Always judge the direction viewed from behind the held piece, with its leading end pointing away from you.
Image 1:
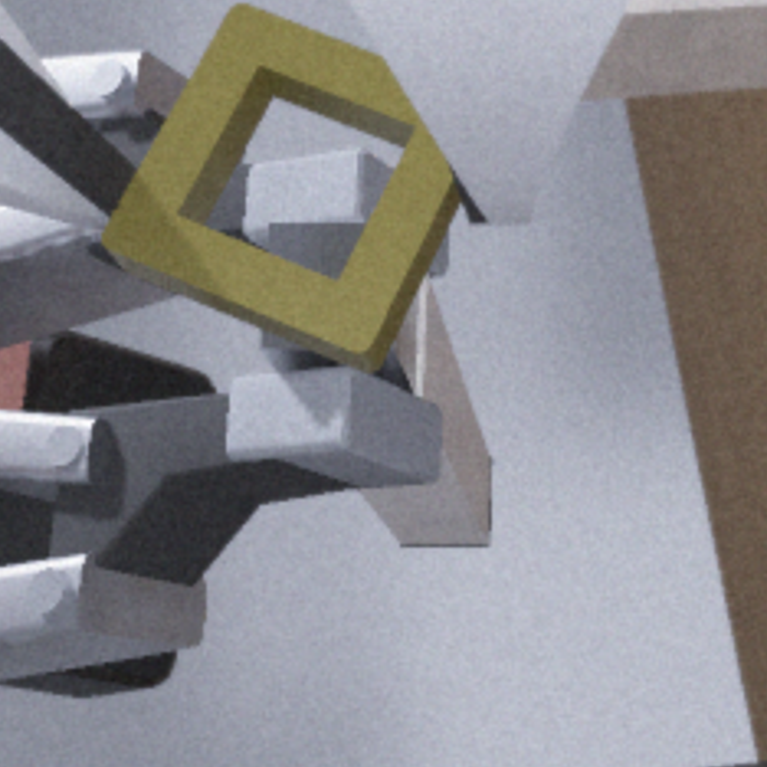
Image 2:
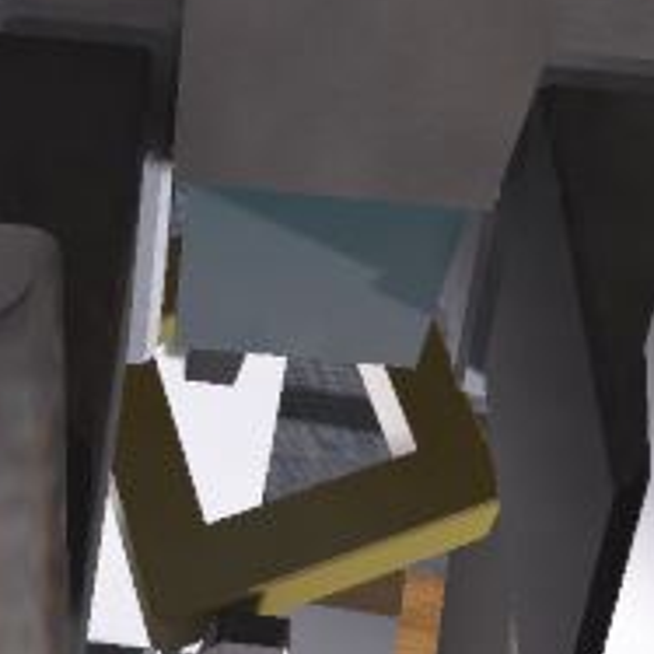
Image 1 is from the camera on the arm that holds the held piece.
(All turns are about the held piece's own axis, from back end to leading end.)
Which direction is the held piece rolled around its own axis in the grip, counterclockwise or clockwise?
clockwise
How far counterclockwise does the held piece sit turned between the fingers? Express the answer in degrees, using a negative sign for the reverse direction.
-23
